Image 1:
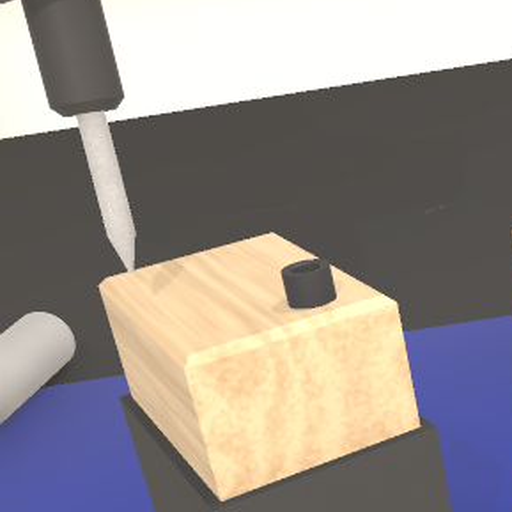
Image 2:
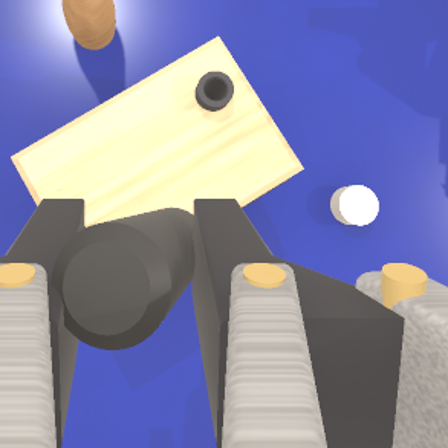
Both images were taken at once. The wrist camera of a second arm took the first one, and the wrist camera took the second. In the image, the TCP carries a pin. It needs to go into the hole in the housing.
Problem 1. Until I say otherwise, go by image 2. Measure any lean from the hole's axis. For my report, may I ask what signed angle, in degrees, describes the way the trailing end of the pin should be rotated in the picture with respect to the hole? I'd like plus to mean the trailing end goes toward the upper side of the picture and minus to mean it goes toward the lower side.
+2°
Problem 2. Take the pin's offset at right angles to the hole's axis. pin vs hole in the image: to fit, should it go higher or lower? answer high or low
high
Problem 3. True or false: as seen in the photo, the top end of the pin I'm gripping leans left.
True
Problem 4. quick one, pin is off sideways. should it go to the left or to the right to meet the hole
to the right
